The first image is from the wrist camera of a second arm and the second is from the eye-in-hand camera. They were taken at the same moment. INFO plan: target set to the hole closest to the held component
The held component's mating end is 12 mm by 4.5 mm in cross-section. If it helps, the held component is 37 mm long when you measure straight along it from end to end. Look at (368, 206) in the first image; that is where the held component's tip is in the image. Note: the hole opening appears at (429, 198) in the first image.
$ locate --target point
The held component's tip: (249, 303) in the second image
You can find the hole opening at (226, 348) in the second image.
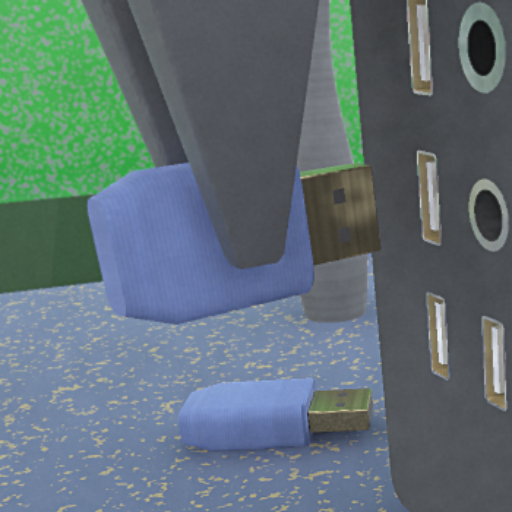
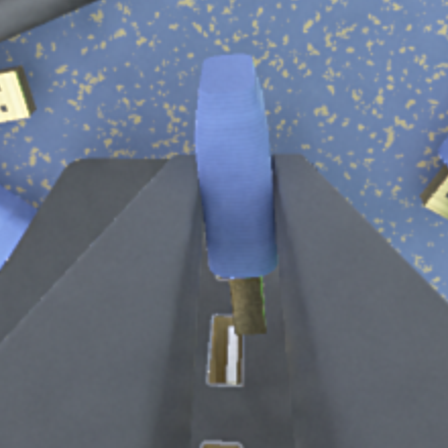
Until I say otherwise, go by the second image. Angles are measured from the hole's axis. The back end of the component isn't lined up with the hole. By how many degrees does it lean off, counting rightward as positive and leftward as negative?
-4°
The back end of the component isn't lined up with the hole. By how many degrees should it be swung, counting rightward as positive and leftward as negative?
+4°
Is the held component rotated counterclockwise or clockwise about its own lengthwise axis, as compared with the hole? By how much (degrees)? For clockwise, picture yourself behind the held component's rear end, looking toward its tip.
counterclockwise, 2°
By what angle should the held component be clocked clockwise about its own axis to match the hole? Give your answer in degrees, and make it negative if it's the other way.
2
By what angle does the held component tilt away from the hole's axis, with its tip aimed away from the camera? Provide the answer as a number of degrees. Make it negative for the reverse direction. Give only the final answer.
-1
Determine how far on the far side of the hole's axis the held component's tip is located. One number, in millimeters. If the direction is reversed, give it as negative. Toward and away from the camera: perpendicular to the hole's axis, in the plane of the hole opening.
0.5
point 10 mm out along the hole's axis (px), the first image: (366, 208)
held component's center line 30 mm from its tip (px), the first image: (163, 247)
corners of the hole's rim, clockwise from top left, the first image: (418, 152), (435, 156), (440, 243), (423, 237)
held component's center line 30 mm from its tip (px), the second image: (231, 120)
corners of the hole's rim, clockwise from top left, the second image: (213, 316), (242, 316), (241, 384), (208, 383)
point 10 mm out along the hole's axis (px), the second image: (225, 294)
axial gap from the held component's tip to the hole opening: 7.8 mm
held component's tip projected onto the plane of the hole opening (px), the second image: (250, 345)
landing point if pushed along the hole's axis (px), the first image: (417, 199)
